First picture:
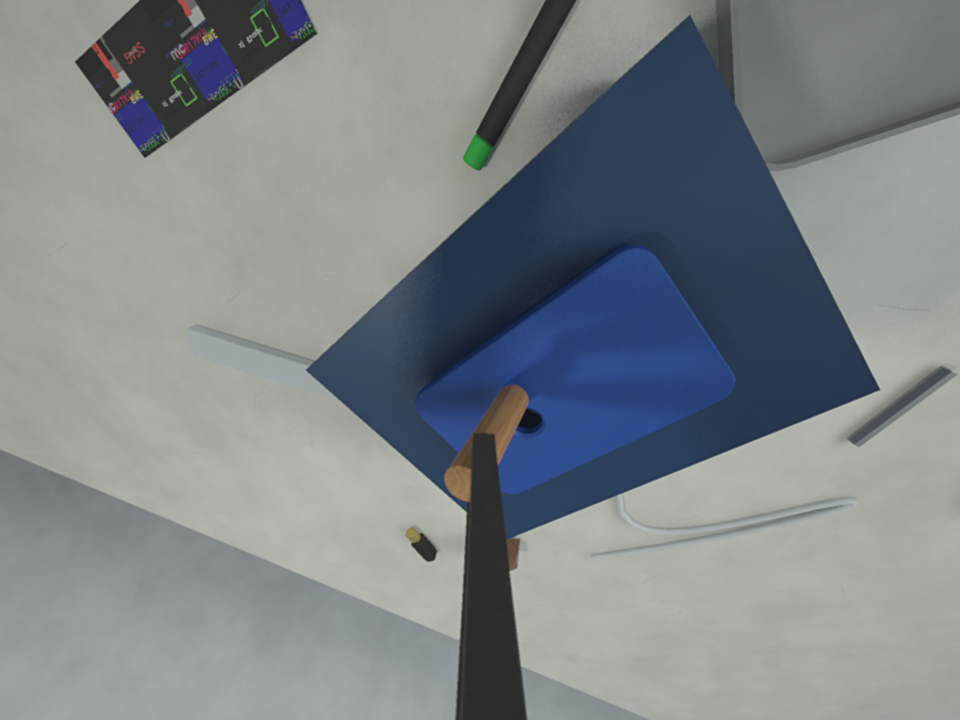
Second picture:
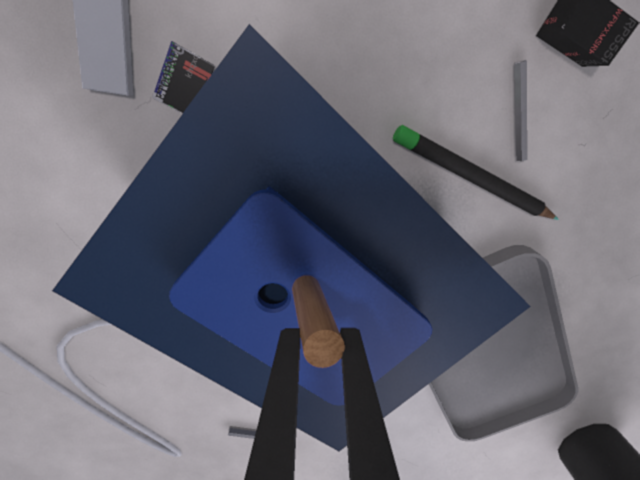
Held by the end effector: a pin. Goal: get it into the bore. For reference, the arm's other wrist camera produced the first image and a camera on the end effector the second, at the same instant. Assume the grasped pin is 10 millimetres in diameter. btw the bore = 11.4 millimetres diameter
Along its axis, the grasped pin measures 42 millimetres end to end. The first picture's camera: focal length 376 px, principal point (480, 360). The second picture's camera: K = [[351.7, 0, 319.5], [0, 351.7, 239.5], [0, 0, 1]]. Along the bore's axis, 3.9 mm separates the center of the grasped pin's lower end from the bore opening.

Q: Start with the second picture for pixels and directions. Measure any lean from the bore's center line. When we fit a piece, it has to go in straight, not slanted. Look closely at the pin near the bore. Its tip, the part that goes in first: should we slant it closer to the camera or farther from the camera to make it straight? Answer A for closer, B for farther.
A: A
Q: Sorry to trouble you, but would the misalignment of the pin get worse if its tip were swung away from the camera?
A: Yes
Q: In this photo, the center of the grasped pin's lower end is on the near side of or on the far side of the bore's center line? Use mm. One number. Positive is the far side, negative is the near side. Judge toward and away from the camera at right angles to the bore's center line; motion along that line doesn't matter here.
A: -6.6
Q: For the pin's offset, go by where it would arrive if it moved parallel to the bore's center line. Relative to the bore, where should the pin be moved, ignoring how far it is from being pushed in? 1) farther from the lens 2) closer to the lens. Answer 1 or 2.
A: 1
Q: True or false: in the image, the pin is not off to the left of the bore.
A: True
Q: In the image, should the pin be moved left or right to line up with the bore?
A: Left
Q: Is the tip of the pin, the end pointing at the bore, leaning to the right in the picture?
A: No
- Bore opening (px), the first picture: (526, 423)
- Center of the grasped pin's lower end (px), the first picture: (513, 398)
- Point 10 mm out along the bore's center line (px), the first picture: (524, 443)
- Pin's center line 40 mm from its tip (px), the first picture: (466, 479)
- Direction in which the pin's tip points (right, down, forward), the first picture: [0.35, -0.38, 0.86]
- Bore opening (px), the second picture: (272, 297)
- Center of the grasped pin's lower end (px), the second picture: (306, 288)
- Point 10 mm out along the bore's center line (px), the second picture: (271, 314)
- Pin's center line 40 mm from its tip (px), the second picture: (323, 345)
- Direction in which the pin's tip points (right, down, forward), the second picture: [-0.14, -0.21, 0.97]
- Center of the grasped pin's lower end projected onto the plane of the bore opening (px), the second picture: (305, 282)
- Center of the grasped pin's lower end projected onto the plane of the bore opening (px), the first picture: (514, 391)
